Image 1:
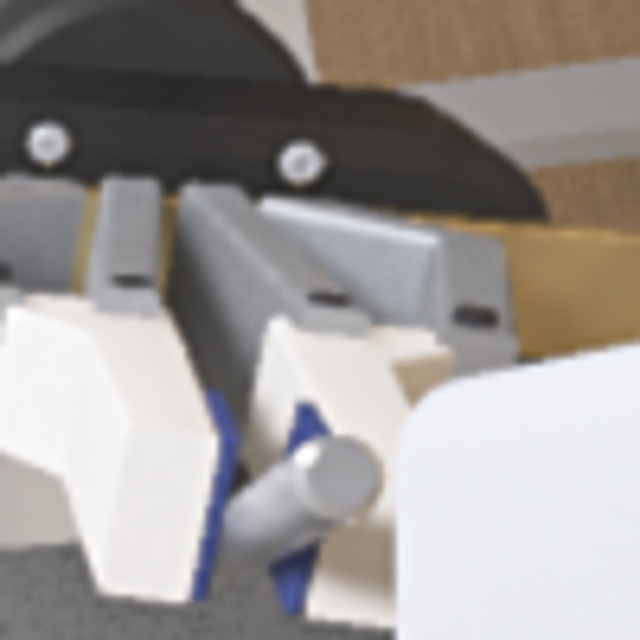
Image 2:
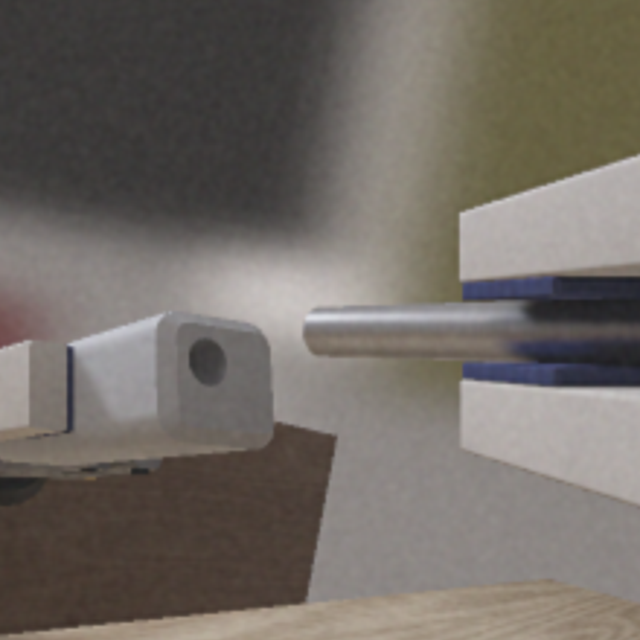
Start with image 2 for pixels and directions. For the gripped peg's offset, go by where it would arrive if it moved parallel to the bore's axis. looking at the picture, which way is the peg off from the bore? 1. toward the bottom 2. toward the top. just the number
2
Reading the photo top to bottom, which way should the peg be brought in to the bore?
Toward the bottom
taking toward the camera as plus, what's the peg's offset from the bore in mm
+4.0 mm
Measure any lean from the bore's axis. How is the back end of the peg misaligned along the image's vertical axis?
Tilted down
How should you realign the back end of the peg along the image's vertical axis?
Tilt it up
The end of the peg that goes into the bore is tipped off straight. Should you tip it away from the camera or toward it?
away
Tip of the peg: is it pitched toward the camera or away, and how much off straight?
Toward, 3°
